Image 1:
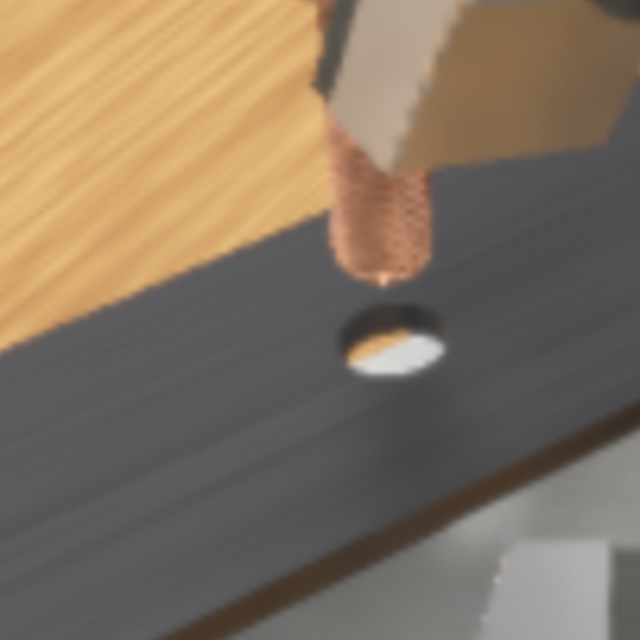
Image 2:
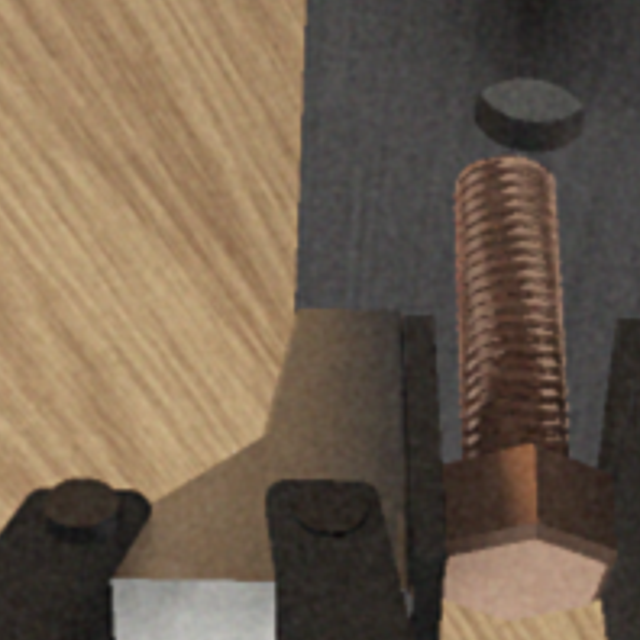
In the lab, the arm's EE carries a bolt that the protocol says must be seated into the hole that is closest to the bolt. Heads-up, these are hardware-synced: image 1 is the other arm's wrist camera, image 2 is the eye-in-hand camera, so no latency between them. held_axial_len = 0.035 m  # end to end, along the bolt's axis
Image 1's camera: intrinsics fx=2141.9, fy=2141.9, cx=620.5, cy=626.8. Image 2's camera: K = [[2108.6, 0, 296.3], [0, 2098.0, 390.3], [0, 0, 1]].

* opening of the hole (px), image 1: (392, 337)
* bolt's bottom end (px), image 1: (383, 249)
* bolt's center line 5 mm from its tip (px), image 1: (381, 203)
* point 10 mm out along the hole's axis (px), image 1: (378, 240)
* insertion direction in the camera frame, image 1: [0.03, 0.67, 0.74]
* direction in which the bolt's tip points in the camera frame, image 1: [-0.06, 0.58, 0.81]
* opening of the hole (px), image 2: (529, 116)
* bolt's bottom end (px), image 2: (504, 184)
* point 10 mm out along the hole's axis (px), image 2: (514, 213)
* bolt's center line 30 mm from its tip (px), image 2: (518, 517)
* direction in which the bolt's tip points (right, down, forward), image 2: [0.02, -0.84, 0.53]
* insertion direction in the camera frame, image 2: [0.17, -0.83, 0.53]
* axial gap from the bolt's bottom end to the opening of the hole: 8 mm
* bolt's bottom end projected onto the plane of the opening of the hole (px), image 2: (516, 107)
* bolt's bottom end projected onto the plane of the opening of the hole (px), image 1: (394, 326)

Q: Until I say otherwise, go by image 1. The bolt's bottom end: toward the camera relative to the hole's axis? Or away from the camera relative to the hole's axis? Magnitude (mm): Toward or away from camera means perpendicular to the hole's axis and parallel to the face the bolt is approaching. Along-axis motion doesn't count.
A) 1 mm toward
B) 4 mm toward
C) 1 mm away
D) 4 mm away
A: C

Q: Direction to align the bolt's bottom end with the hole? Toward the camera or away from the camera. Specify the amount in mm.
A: toward, 1 mm

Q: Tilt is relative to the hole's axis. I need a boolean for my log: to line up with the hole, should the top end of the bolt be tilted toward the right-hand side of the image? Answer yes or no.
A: no

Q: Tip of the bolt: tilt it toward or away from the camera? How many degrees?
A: Toward, 7.7°

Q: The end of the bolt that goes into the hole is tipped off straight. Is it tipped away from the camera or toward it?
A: away

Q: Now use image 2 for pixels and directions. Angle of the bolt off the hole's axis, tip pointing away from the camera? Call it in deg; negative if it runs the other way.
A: 0.0
